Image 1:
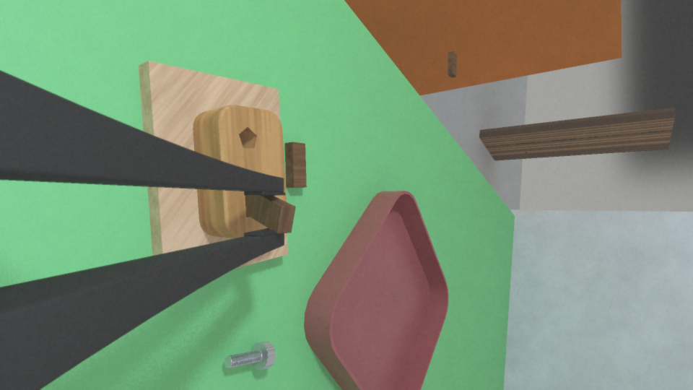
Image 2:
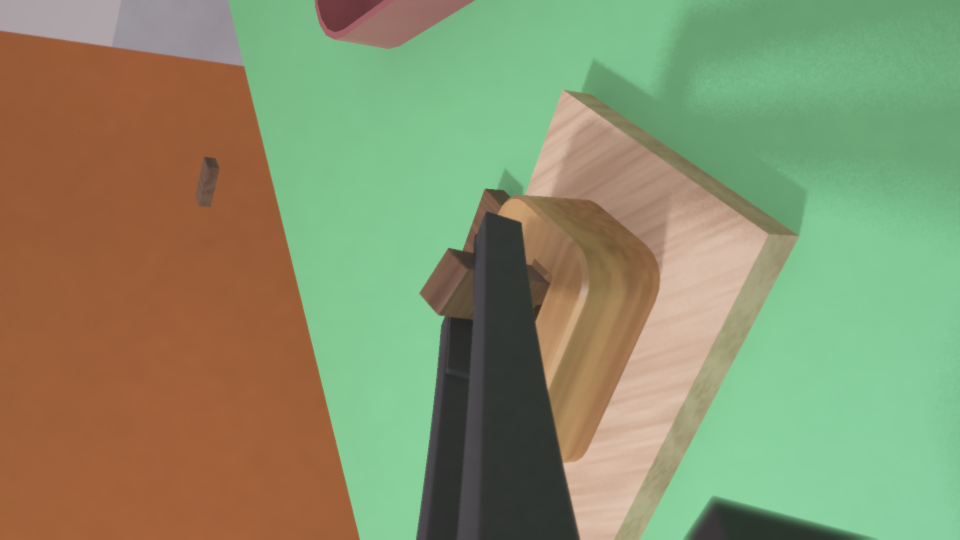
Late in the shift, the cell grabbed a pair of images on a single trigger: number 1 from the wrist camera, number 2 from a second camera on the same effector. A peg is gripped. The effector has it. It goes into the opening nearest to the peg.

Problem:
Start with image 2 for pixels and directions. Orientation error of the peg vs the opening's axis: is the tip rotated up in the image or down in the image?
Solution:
Down

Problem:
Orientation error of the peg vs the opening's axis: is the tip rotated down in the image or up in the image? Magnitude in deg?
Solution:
Down, 6 deg

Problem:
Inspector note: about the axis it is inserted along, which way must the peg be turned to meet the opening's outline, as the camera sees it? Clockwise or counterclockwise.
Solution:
counterclockwise

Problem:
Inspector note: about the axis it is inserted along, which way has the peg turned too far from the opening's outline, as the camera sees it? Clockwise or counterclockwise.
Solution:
clockwise

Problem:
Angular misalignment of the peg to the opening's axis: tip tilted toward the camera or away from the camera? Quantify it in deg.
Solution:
Away, 18 deg
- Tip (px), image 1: (254, 202)
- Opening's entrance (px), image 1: (252, 203)
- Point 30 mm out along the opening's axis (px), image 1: (299, 202)
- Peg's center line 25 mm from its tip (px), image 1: (283, 218)
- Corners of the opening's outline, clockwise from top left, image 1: (244, 190), (258, 189), (259, 215), (246, 217)
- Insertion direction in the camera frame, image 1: [-0.80, 0.01, 0.60]
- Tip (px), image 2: (527, 295)
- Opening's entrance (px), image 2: (534, 291)
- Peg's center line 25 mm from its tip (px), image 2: (452, 283)
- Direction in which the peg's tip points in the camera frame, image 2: [0.63, 0.12, 0.77]
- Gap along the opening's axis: 2.1 mm
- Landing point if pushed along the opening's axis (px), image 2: (535, 295)
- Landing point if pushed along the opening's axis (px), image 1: (251, 202)
